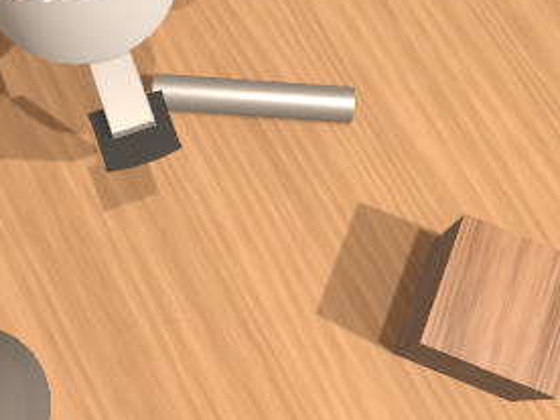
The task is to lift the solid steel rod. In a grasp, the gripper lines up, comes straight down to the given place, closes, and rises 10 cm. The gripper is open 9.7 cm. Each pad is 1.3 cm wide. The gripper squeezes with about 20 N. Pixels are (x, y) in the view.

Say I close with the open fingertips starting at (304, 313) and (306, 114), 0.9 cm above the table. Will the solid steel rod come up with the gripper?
No
